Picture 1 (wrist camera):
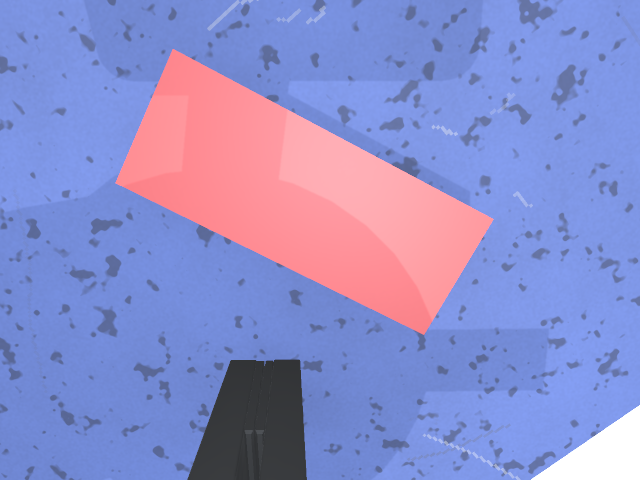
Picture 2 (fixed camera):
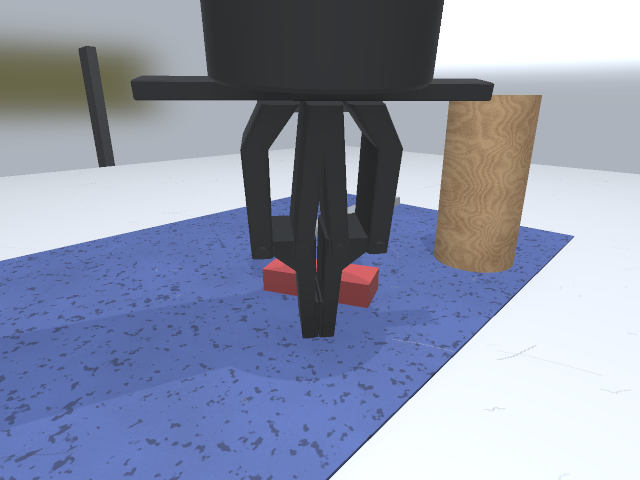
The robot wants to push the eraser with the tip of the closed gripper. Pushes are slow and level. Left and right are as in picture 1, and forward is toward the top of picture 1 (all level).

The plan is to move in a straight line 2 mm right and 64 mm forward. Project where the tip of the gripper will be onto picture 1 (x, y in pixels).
(268, 70)

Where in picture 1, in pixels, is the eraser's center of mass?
(307, 196)

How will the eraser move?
It slides, and turns clockwise by about 30° (seen from above).
